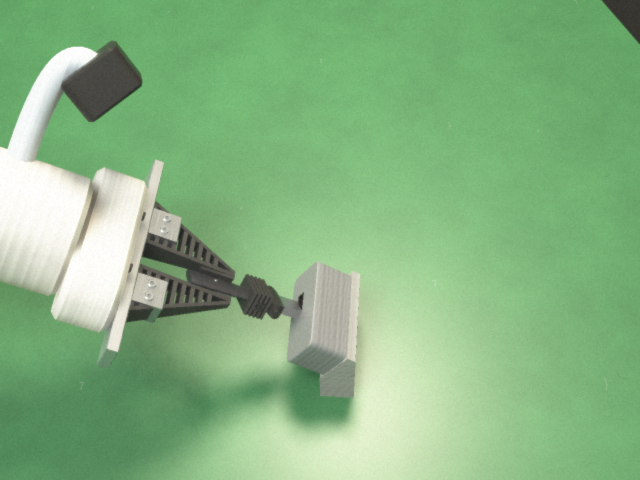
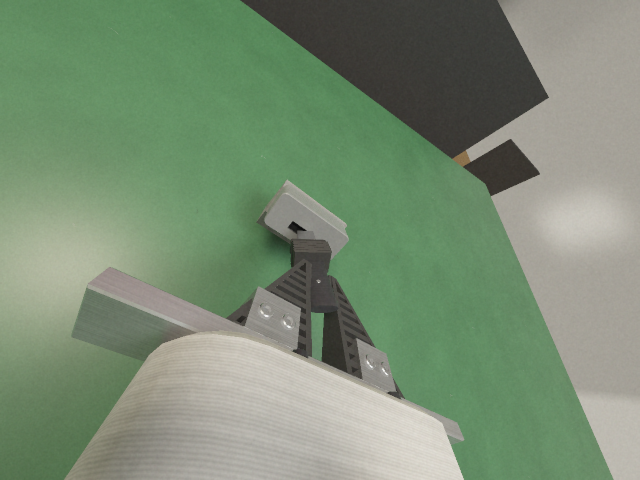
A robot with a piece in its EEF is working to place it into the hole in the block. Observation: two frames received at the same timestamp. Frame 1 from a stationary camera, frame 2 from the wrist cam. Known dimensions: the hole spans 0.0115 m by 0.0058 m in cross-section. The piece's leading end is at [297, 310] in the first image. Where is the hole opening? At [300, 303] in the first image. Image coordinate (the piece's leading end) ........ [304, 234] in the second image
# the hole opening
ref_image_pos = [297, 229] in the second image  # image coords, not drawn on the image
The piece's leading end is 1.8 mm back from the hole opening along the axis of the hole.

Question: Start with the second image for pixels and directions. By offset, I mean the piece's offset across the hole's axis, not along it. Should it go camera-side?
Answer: Yes.

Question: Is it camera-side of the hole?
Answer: No.

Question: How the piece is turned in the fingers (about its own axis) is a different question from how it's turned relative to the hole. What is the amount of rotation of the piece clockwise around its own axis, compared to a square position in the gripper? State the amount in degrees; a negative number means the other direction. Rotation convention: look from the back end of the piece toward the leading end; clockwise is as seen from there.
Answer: -31

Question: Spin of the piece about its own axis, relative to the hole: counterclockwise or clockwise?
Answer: Counterclockwise

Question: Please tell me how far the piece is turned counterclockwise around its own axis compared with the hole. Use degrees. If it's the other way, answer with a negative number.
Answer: 31

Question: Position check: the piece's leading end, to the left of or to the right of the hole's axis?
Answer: Right

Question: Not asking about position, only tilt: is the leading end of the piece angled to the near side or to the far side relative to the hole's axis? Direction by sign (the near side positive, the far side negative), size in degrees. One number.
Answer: 2

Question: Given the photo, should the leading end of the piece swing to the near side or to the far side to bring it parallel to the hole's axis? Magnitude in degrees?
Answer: Far side, 2 degrees

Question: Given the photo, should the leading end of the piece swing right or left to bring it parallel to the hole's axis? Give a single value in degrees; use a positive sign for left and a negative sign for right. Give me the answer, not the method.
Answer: -7

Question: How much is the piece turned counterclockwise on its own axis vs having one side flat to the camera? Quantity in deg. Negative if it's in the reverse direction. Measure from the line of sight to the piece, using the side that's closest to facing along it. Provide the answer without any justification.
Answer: -19
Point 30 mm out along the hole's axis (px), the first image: [255, 284]
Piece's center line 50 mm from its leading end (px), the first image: [221, 286]
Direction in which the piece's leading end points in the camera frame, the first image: [0.83, 0.30, 0.48]
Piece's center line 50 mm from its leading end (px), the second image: [316, 279]
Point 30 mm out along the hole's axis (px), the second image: [295, 250]
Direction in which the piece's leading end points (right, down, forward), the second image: [-0.18, -0.48, 0.86]
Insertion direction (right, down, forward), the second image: [-0.07, -0.45, 0.89]
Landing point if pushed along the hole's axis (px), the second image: [304, 233]
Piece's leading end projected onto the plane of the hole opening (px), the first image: [299, 311]

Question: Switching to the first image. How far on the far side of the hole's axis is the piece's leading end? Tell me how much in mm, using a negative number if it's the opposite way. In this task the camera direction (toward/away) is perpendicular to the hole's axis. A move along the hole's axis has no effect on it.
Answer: -4.1

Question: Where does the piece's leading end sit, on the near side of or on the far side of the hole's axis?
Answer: Near side

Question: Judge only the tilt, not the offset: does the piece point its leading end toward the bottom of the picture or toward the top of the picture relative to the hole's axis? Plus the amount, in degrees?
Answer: Up, 4 degrees

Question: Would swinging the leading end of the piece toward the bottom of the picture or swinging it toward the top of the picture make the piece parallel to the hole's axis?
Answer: Down

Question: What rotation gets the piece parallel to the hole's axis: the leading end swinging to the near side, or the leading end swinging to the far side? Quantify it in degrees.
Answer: Near side, 6 degrees
